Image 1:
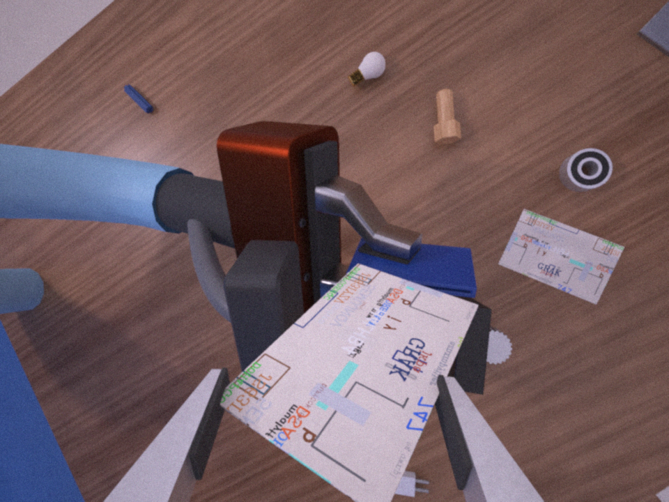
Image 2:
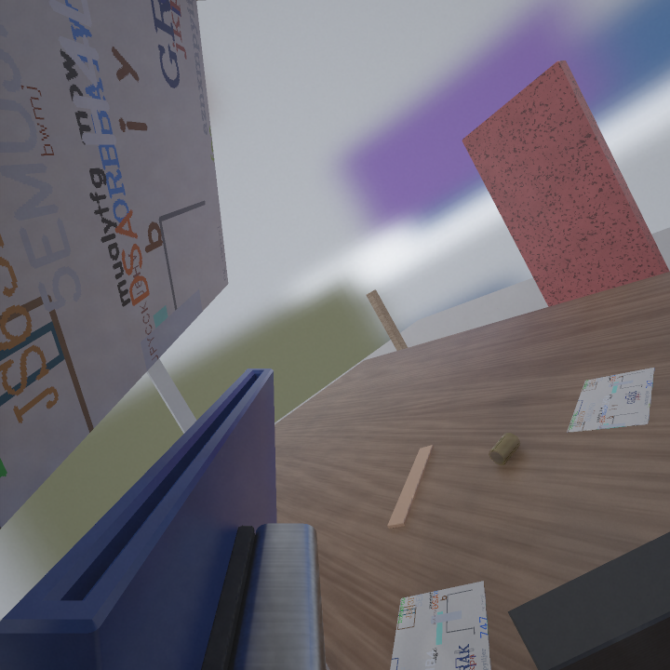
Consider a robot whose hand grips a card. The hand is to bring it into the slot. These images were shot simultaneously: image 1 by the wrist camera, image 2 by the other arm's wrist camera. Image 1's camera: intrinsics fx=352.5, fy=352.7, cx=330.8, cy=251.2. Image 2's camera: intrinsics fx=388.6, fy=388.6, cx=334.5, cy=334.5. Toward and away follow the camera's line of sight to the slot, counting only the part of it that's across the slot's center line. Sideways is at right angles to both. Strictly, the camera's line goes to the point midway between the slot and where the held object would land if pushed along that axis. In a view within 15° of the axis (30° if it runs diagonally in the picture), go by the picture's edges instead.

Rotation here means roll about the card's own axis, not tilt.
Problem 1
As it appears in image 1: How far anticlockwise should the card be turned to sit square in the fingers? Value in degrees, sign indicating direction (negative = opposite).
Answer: -1
